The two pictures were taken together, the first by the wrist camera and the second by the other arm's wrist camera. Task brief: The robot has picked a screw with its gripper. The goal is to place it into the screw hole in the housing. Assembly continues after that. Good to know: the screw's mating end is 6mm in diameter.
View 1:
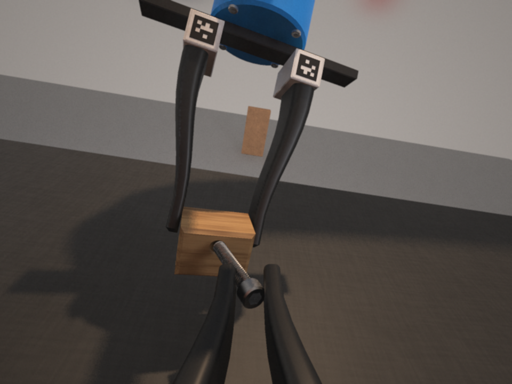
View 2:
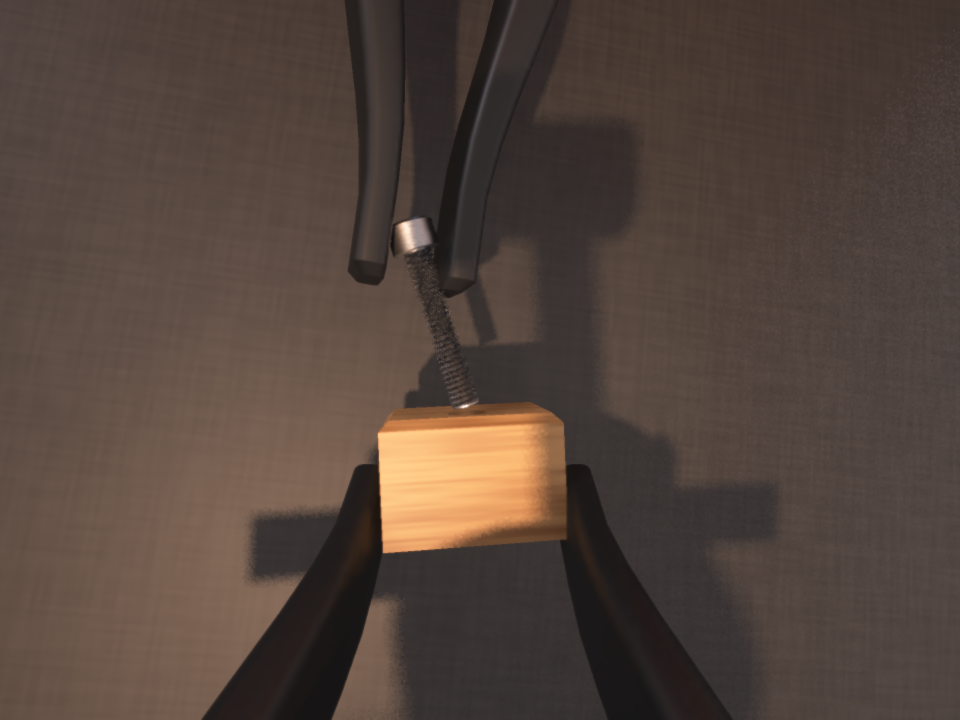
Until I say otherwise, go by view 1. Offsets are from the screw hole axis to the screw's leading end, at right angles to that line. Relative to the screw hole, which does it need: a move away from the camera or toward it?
away
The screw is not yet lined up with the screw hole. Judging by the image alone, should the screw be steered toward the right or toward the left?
Toward the left
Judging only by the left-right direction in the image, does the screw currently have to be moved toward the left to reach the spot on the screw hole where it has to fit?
Yes
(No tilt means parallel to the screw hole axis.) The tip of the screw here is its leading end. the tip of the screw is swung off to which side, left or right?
left
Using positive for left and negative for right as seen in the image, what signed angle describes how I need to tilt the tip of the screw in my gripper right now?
-16°
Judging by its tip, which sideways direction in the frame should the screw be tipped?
Right
